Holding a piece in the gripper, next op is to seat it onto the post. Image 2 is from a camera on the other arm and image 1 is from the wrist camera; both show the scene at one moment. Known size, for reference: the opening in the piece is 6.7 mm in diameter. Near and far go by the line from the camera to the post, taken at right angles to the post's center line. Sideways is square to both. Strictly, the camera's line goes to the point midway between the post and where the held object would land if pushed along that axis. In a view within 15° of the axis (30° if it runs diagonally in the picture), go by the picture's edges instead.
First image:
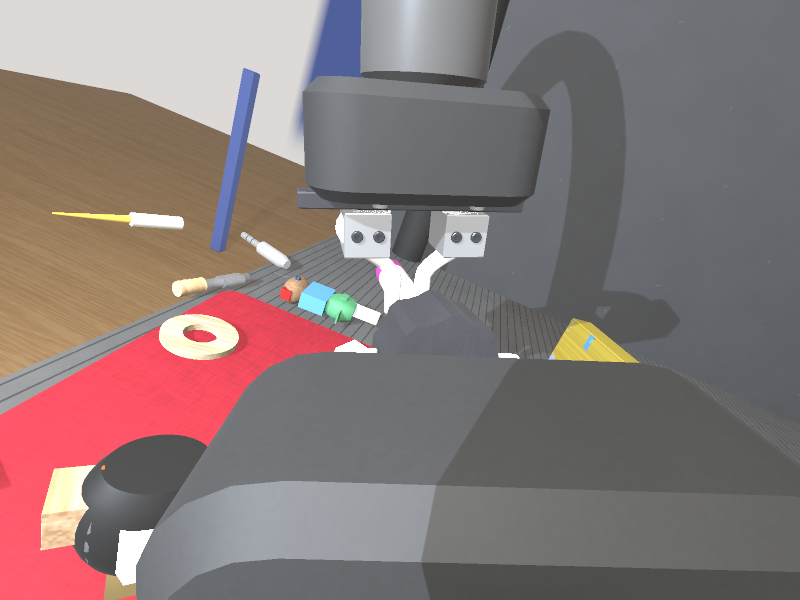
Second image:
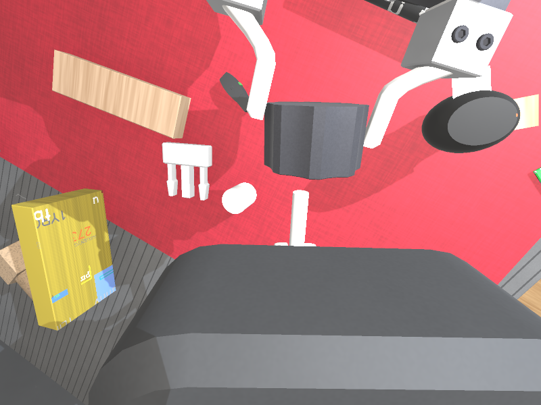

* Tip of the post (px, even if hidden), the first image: [423, 328]
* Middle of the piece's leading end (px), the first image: [424, 339]
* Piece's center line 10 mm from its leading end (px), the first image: [433, 353]
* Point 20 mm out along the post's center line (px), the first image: [439, 355]
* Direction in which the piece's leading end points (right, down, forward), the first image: [-0.23, -0.35, 0.91]
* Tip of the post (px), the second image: [300, 192]
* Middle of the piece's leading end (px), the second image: [311, 165]
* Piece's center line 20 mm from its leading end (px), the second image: [315, 110]
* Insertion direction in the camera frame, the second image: [-0.04, 0.93, 0.36]
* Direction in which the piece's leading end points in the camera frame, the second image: [-0.02, 0.93, 0.38]
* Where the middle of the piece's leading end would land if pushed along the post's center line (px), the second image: [308, 193]
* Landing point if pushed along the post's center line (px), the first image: [416, 325]

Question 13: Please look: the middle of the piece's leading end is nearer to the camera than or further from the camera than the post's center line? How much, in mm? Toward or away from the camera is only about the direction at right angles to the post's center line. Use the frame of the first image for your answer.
Nearer, 3 mm

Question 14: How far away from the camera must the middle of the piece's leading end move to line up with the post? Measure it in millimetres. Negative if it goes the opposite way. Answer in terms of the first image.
3

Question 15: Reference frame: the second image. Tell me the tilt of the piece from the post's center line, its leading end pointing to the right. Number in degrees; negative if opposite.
1
